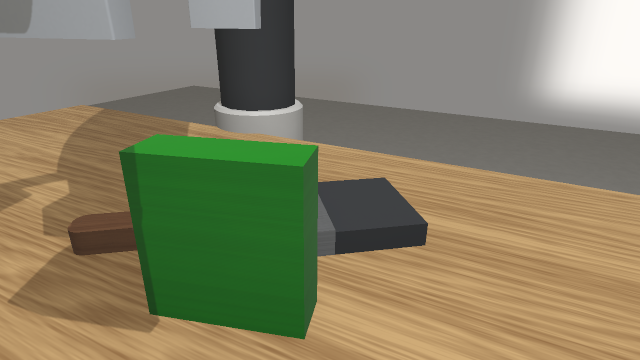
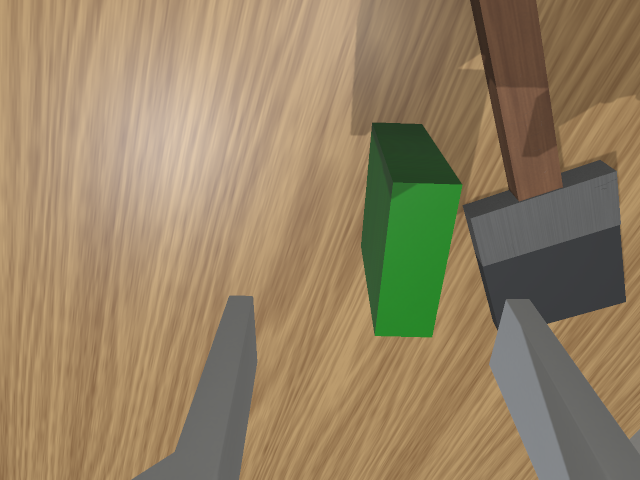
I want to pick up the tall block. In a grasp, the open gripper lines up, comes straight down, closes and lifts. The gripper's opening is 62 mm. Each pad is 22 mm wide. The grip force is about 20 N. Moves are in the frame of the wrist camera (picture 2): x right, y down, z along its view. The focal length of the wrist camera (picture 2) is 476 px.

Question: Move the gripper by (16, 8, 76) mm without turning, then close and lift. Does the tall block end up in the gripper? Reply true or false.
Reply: false
